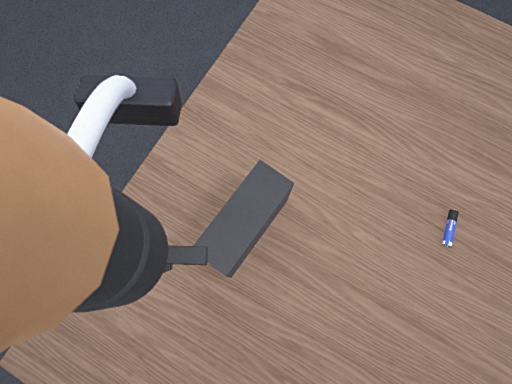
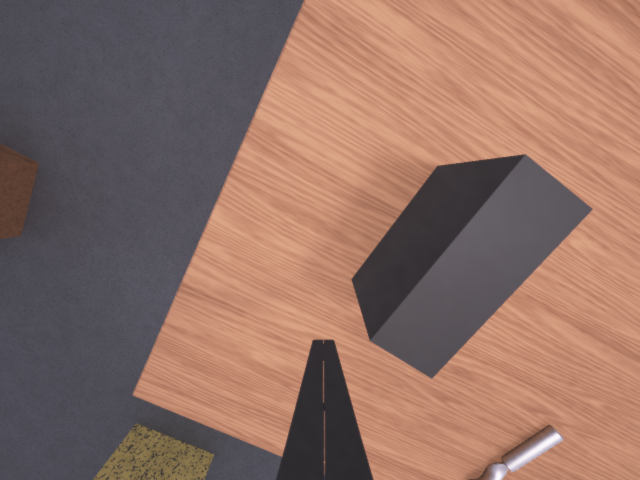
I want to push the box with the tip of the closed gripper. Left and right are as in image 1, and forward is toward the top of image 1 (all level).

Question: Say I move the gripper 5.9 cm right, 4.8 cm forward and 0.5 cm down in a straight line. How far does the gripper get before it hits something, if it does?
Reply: About 2.2 cm
